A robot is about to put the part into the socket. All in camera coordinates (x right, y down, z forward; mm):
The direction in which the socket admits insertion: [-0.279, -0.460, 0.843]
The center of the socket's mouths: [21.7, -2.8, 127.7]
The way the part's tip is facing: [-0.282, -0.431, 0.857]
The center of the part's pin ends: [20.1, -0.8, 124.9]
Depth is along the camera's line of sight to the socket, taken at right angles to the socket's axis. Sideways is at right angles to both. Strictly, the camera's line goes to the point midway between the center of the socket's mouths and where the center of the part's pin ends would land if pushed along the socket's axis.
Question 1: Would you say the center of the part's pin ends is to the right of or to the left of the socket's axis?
Left
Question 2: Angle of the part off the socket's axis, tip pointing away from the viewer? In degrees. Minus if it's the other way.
+1
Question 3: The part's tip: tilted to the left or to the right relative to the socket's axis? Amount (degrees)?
Left, 1°
